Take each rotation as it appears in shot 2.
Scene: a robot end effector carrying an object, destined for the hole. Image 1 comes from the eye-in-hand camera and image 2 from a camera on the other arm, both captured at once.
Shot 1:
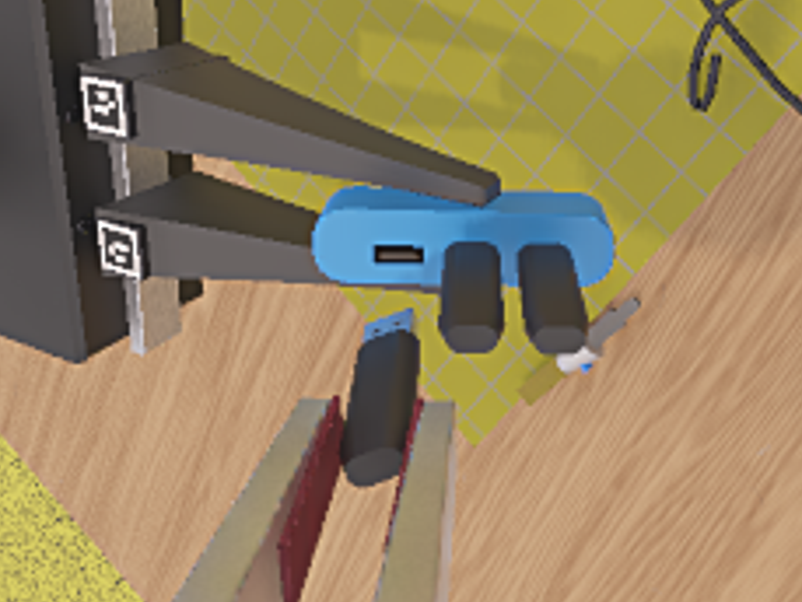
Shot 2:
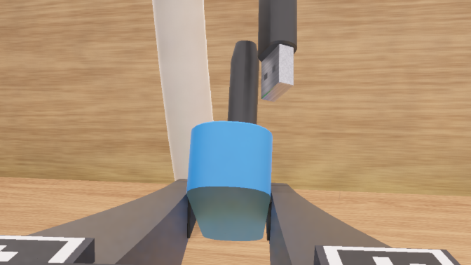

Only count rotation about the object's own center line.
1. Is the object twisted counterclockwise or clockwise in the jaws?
Clockwise
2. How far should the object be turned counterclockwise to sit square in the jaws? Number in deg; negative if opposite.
20.9
